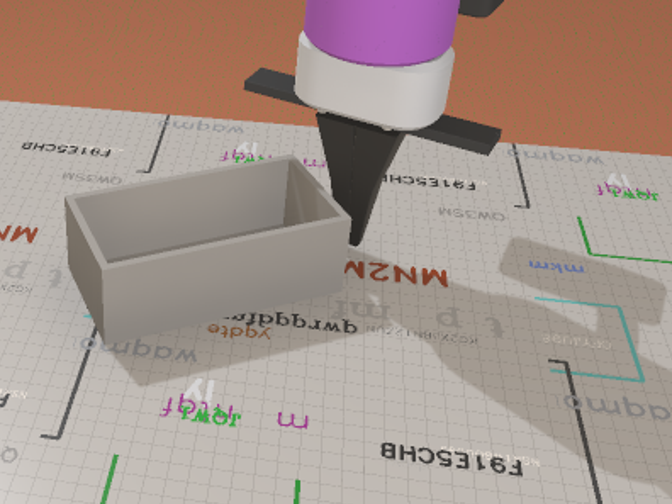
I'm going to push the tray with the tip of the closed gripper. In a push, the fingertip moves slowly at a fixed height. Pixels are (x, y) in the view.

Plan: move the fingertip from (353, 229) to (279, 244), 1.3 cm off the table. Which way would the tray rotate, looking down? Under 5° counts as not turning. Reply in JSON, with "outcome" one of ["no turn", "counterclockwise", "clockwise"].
{"outcome": "no turn"}

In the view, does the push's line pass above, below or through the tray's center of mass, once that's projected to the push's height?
Through it

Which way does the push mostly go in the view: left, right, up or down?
left
